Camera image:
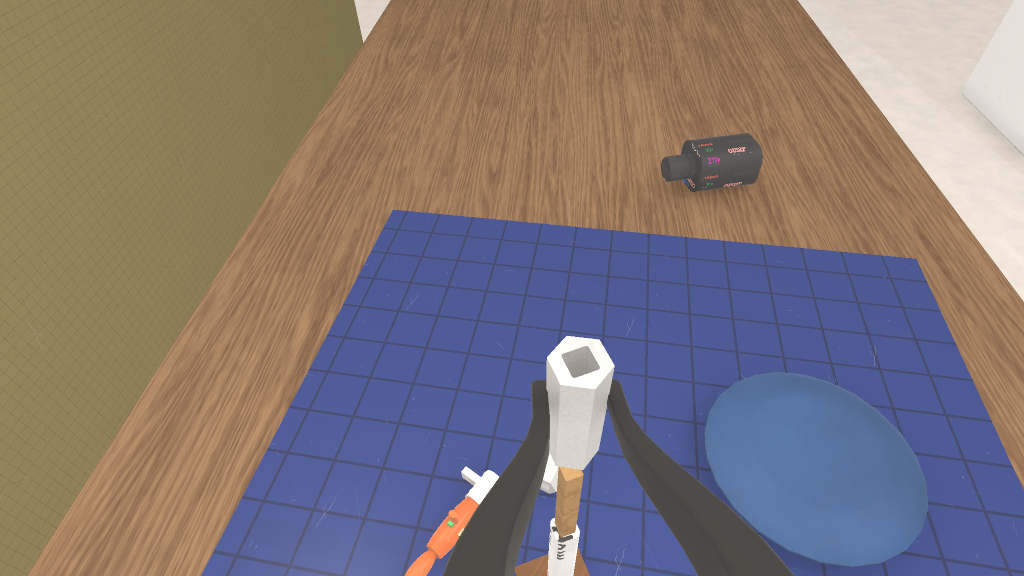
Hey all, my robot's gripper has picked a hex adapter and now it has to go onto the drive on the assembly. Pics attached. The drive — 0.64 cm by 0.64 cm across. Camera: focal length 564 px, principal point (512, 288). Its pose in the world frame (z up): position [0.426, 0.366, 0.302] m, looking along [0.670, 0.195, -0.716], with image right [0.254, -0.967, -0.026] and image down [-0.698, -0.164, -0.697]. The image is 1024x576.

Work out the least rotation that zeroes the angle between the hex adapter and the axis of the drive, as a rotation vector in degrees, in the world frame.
[0, 4, 0]
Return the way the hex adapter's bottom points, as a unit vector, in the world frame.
[0.07, 0.01, -1.00]
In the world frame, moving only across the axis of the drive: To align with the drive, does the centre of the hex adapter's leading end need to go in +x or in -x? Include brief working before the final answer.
Move right ≈ 0.5 mm, along [0.09, -1.00, 0.00]
Move away from the camera ≈ 7.0 mm, along [1.00, 0.09, 0.00]
x: 0.5 × 0.09 + 7.0 × 1.0 = 7.0 mm
Final answer: +x
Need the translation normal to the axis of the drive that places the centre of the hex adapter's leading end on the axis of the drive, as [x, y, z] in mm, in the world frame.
[7.0, 0.1, 0.0]
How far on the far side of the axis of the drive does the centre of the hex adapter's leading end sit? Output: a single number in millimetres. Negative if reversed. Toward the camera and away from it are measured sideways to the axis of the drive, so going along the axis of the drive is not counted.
-7.0
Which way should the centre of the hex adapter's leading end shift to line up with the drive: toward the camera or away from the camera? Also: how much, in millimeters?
7.0 mm away
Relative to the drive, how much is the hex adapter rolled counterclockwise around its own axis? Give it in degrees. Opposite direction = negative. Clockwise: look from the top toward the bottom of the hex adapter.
1
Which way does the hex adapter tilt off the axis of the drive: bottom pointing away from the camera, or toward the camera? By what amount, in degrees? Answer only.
4° away
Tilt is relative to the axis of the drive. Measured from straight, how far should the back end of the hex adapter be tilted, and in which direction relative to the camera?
4°, away from the camera
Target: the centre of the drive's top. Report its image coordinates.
(571, 469)
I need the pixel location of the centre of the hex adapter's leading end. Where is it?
(571, 446)
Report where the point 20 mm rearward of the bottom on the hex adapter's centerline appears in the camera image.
(575, 412)
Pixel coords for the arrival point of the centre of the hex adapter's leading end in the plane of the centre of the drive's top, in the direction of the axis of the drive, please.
(567, 489)
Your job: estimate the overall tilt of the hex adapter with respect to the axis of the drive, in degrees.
4
